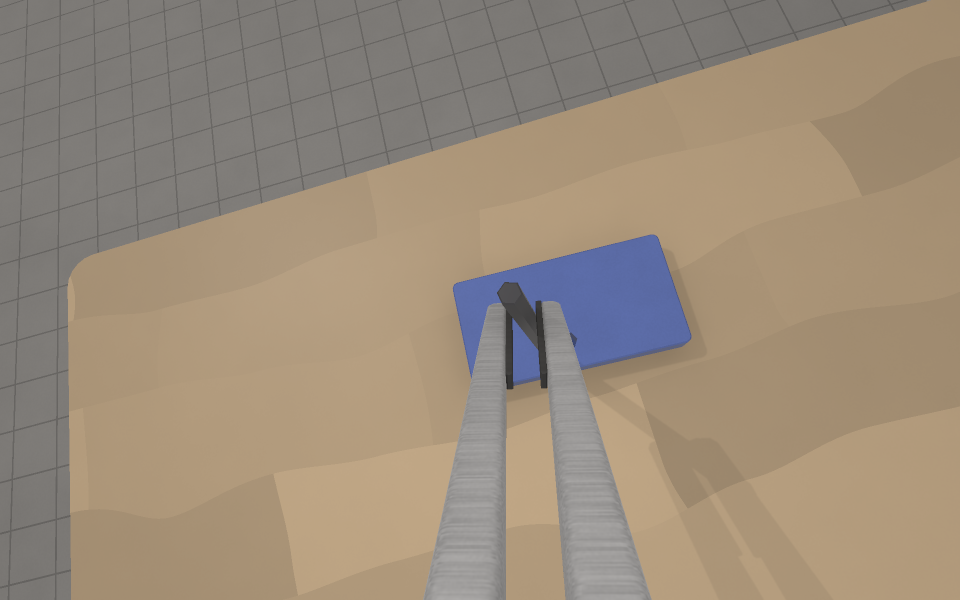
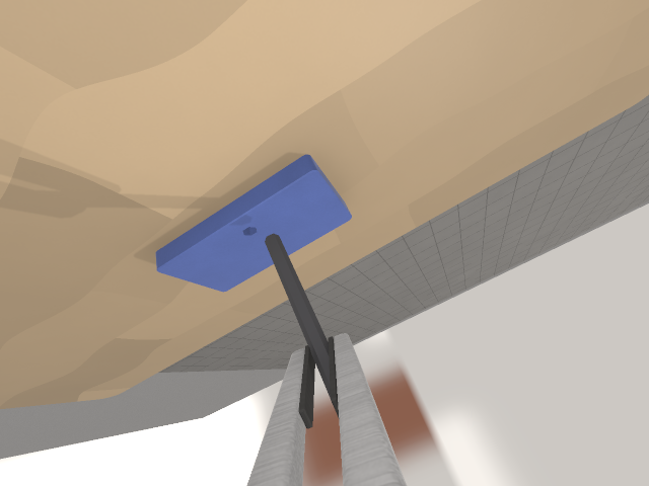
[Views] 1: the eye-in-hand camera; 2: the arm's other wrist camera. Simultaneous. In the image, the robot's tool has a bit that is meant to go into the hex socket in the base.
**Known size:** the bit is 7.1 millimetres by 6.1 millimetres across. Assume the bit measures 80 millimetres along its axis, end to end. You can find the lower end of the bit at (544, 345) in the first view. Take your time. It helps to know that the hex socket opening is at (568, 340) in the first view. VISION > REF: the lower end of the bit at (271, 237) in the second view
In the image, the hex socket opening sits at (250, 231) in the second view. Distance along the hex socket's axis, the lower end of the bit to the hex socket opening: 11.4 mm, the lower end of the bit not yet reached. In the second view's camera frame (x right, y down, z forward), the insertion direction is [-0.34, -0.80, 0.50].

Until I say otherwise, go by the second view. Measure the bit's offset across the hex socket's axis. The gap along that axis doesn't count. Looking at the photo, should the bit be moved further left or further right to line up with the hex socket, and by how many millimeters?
Further left, 8.6 mm

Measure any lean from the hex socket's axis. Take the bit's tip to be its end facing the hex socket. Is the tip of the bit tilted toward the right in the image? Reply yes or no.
no

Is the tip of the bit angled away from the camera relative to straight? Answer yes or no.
yes

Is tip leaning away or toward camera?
away

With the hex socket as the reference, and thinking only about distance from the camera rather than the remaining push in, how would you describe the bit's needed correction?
Further from the camera

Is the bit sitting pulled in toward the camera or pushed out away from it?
Pulled in toward the camera, 6.3 mm.

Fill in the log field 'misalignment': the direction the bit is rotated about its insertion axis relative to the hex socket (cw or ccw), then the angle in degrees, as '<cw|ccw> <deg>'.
cw 19

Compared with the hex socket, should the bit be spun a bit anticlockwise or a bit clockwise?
anticlockwise
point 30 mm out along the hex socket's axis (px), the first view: (570, 324)
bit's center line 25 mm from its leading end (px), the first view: (536, 333)
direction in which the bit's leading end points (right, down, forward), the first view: [0.23, 0.25, 0.94]
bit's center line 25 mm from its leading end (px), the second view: (291, 283)
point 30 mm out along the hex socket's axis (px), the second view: (264, 285)
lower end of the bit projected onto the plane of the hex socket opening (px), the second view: (265, 218)
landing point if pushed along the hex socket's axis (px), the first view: (545, 350)

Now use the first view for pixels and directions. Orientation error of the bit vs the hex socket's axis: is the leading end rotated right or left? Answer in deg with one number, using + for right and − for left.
5

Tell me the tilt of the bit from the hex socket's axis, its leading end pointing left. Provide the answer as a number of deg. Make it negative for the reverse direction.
-5

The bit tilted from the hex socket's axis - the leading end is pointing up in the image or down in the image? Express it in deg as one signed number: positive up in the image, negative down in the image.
1
